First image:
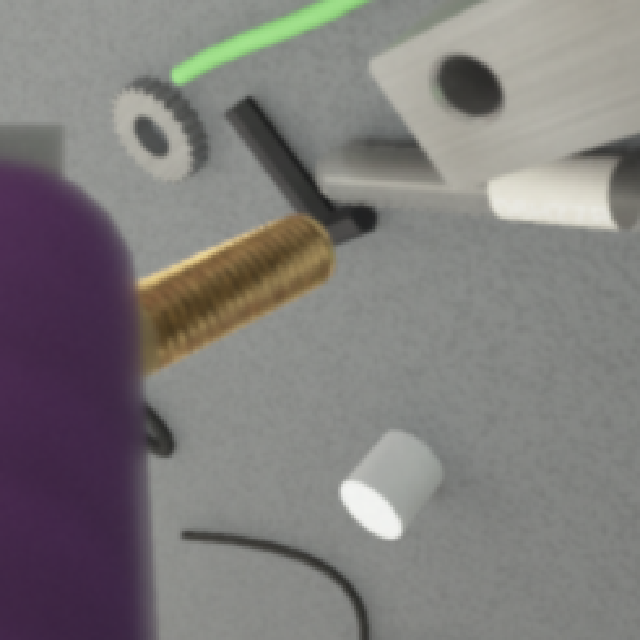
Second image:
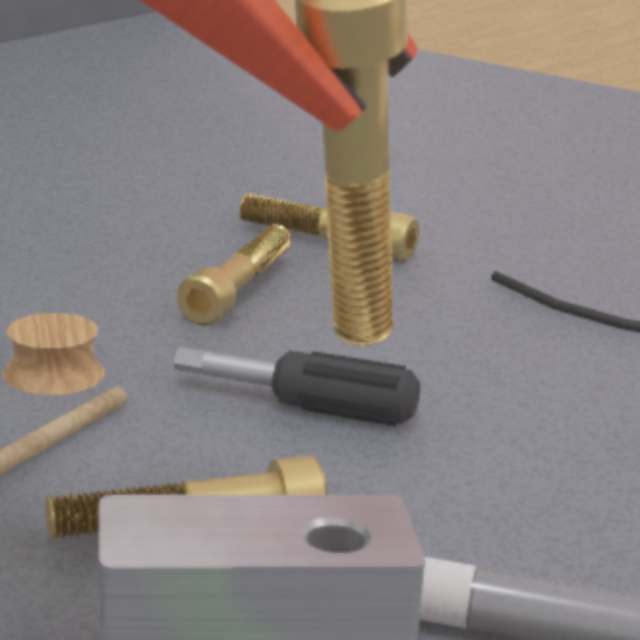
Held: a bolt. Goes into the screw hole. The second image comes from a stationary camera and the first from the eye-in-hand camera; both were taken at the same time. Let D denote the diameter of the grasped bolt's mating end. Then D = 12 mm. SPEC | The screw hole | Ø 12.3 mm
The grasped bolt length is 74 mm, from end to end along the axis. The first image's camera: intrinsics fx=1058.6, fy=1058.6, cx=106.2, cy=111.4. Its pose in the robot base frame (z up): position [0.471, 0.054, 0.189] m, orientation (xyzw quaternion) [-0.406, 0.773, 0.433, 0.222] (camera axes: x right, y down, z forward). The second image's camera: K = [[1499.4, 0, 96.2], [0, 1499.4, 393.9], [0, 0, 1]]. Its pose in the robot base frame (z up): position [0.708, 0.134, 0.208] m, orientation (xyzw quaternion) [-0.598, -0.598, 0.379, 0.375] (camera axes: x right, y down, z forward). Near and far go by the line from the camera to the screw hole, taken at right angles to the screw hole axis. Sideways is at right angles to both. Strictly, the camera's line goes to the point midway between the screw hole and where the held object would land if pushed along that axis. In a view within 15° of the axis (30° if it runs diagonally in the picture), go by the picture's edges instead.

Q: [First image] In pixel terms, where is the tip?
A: (306, 249)
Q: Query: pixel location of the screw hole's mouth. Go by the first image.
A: (465, 89)
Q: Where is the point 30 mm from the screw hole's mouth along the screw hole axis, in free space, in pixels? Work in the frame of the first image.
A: (368, 179)
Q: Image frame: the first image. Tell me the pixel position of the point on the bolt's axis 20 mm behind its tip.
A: (217, 292)
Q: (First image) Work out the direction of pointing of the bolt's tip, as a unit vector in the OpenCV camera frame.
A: [0.75, -0.23, 0.62]
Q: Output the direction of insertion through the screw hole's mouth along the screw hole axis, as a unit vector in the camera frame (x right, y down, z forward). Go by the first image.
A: [0.70, -0.49, 0.53]
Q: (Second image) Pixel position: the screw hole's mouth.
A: (335, 535)
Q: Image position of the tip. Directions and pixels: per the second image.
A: (363, 328)
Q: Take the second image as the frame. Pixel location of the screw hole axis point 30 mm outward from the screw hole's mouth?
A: (345, 406)
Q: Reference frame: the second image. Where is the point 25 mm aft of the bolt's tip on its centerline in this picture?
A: (359, 223)
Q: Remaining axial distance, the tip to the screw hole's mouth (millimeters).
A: 46.0 mm
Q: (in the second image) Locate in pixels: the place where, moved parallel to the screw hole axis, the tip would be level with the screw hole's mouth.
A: (347, 529)
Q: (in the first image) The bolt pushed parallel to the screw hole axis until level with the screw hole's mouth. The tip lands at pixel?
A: (461, 104)
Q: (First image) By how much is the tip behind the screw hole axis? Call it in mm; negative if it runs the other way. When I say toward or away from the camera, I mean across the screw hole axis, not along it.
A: 3.2
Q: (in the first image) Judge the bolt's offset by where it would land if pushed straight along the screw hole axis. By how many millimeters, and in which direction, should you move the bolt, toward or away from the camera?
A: 3.2 mm toward the camera
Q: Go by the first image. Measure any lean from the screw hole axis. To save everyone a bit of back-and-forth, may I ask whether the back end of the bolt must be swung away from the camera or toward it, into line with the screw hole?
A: Away
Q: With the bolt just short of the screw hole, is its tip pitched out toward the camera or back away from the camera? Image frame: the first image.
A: Back away from the camera
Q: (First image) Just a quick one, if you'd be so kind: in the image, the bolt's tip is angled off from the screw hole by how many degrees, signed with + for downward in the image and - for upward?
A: +12°
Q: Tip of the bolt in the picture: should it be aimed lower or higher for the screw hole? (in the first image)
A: higher
